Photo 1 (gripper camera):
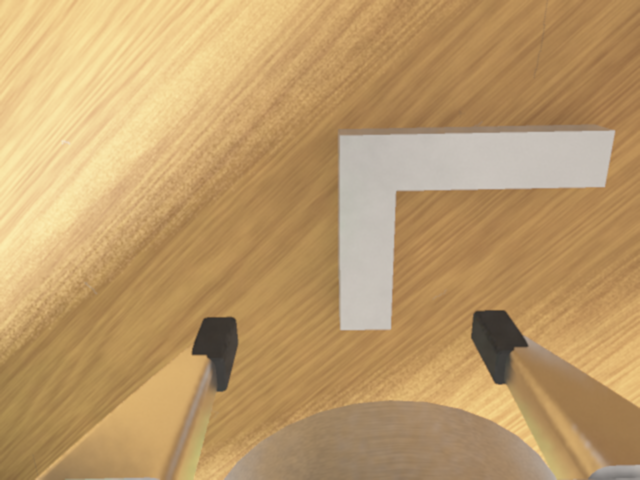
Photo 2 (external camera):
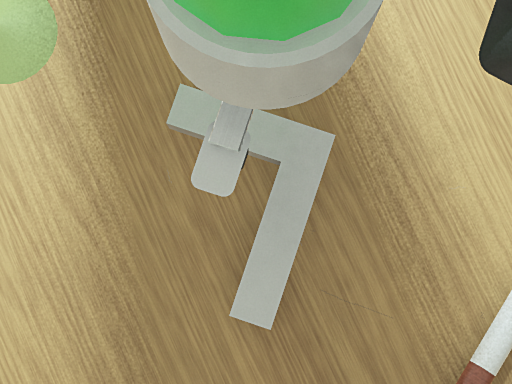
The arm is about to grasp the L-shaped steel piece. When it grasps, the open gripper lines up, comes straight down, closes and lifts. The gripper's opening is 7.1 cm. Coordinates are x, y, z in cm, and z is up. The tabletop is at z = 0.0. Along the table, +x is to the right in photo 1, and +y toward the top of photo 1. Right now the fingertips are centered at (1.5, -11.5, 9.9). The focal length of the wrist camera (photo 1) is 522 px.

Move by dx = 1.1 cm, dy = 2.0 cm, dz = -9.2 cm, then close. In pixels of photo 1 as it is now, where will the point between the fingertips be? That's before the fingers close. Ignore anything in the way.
(364, 186)

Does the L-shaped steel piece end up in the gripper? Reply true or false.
false

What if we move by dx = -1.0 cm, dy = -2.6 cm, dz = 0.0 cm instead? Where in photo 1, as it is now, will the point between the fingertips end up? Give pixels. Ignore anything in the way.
(320, 398)

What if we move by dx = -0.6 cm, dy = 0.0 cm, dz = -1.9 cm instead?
(333, 299)

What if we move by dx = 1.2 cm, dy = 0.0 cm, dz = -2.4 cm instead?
(383, 291)

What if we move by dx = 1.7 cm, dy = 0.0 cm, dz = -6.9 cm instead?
(382, 244)

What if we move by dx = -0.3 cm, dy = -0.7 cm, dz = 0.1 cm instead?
(344, 348)

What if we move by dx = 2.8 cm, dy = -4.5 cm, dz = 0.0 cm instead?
(435, 444)

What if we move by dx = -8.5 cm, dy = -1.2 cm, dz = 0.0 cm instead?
(79, 364)
